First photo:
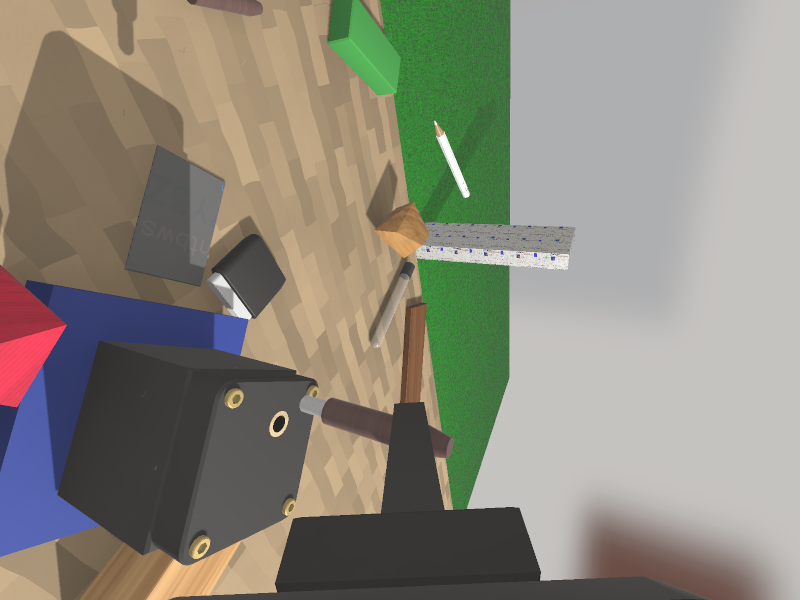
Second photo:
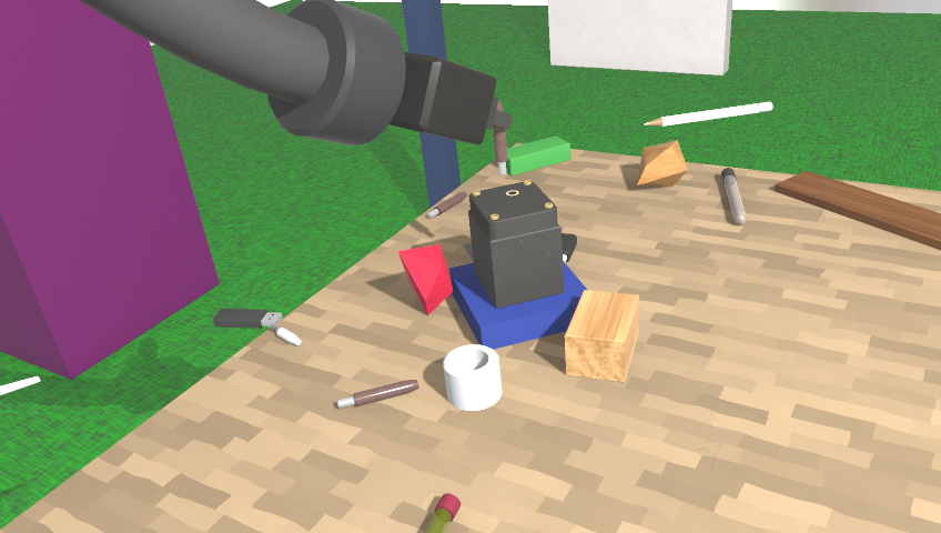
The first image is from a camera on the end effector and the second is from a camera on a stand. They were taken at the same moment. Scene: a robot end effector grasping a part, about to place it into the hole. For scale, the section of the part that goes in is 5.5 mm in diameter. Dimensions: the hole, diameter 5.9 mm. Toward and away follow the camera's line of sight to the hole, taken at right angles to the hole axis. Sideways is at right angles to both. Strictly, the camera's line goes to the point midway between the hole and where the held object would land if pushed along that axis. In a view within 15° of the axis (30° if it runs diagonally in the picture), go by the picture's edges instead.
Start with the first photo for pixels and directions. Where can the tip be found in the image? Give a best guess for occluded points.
(303, 402)

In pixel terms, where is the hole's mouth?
(279, 423)

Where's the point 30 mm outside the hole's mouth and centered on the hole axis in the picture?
(349, 448)

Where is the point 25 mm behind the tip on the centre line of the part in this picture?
(366, 422)

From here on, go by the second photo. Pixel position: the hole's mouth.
(512, 193)

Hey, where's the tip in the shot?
(502, 174)

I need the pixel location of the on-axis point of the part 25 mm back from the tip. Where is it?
(500, 140)

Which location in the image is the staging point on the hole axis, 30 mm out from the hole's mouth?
(509, 152)

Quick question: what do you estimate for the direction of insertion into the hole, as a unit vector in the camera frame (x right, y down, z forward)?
[0.10, 0.87, 0.49]

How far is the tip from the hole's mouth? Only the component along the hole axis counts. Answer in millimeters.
10.7 mm

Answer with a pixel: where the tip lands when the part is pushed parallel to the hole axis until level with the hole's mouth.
(504, 188)

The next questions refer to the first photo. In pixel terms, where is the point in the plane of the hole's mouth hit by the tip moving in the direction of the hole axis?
(279, 395)

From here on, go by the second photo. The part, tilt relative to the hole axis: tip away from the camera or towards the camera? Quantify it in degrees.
0 degrees

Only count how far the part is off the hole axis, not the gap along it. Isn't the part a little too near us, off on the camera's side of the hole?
No

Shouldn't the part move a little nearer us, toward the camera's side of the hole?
Yes

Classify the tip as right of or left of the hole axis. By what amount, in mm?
5.7 mm left

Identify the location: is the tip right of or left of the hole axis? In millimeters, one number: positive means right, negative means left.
-5.7
